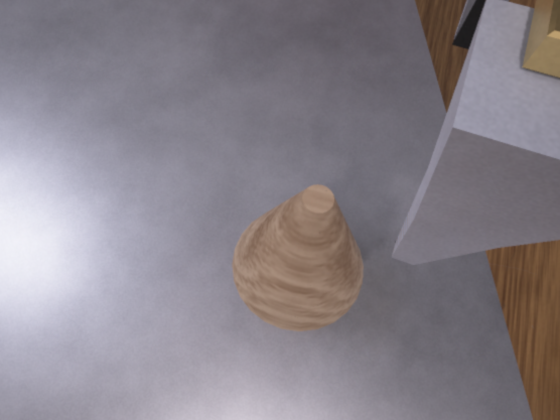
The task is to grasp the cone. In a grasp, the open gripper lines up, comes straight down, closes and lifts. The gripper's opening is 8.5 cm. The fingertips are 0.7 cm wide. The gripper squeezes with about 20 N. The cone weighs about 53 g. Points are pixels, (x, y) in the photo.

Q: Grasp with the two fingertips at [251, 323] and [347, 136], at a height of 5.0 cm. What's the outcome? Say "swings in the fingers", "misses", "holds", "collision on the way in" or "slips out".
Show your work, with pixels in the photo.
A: Way in: clear.
The fingers overlap it by 2.1 cm from their tips.
Width at the pads: 2.5 cm
Once gripped, the pads press on it about 20° from head-on.
Weight: about 53 g
Center of mass: [302, 250], 0.3 cm horizontally from the middle of where it's gripped
The pads can hold that.
Answer: holds
